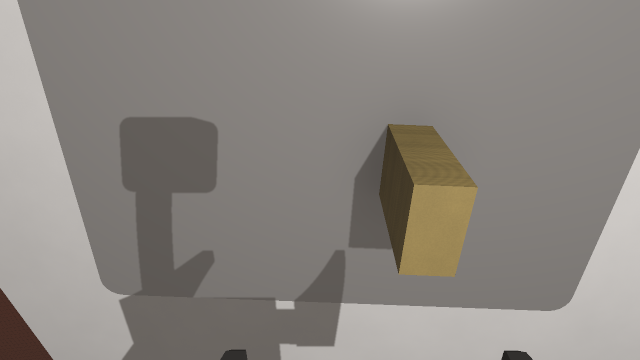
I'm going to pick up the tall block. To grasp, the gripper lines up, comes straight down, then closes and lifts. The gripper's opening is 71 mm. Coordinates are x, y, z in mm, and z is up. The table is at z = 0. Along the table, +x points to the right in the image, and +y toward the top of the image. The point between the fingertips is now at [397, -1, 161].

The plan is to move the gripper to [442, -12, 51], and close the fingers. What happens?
It's held firmly, and lifts cleanly.
